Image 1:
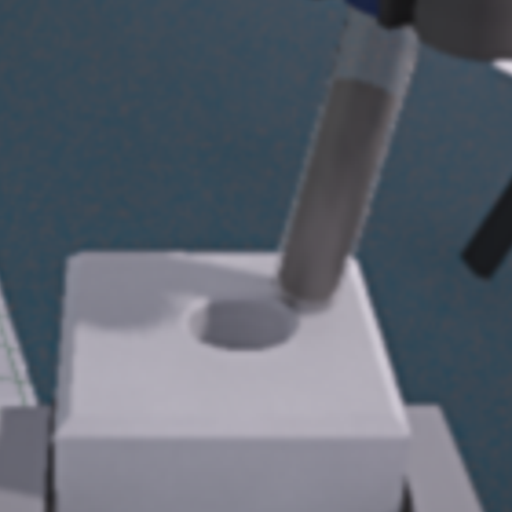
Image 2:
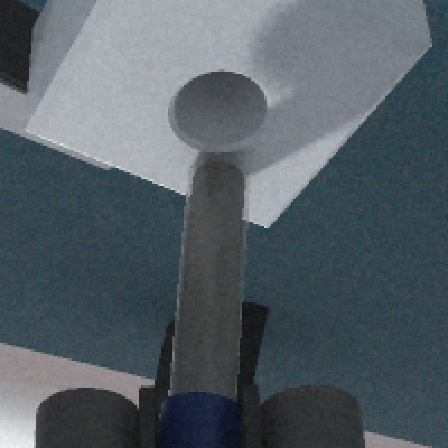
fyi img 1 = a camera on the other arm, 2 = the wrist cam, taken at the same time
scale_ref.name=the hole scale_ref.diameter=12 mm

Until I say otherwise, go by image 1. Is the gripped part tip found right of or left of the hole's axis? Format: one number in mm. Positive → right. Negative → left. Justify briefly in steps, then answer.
Tip at (303, 293), hole at (240, 320)
Gap along the axis ≈ 0.9 mm
Pushed straight in, it lands at (303, 300)
Its miss has a component of 61.6 px right
Scale that way ≈ 8.68 px/mm
Offset = 61.6 / 8.68 = 7.1 mm
=> 7.1

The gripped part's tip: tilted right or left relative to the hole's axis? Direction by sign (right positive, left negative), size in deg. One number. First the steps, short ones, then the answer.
Tip at (303, 293)
30 mm back along its center line: (375, 54)
If it were straight, that would be at (321, 48)
The difference has a component of 55.6 px right
At about 9.32 px/mm, that's 55.6 / 9.32 = 6.0 mm
Its tail end leans asin(6.0 / 30) = 12° that way, so its tip points left
=> -12

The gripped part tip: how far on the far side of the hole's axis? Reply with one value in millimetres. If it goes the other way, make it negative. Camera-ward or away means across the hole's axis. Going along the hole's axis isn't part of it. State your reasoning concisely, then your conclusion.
Image 1: tip at (303, 293), hole at (240, 320)
Image 2: tip at (219, 170), hole at (220, 113)
Let g be the gap along the axis, d the offset away from image 1's camera, and s the offset to the right in image 1
s ≈ 7.1 mm
In image 1 it looks 3.5 mm out along the axis: 0.86 g + 0.51 d - 0.01 s = 3.5
In image 2 it looks -0.5 mm across the axis (right is positive): 0.76 d - 0.65 s = -0.5
Solving: g = 0.9 mm, d = 5.4 mm
=> 5.4

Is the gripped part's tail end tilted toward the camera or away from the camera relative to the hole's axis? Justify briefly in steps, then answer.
If it were straight, the gripped part would be seen about 61° from end-on
It's seen about 64° from end-on
Its tail end leans 64 - 61 = 3° away from the camera, so its tip points toward the camera
=> Away
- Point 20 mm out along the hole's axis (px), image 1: (248, 158)
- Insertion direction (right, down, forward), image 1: [0.00, 0.86, 0.52]
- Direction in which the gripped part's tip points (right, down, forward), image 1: [-0.20, 0.85, 0.49]
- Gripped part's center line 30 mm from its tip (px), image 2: (204, 372)
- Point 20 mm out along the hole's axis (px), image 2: (225, 229)
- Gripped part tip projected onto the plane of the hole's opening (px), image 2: (219, 165)
